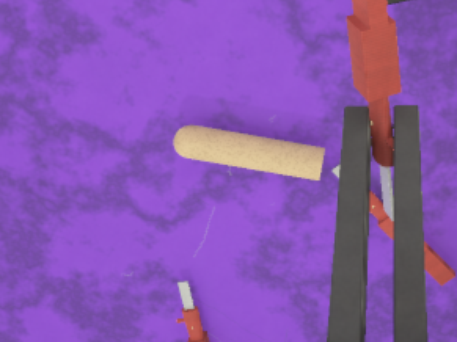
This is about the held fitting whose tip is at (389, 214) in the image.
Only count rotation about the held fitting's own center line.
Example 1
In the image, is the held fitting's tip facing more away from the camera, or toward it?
away

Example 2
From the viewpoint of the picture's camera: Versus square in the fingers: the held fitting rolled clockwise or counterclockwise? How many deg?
counterclockwise, 25 deg
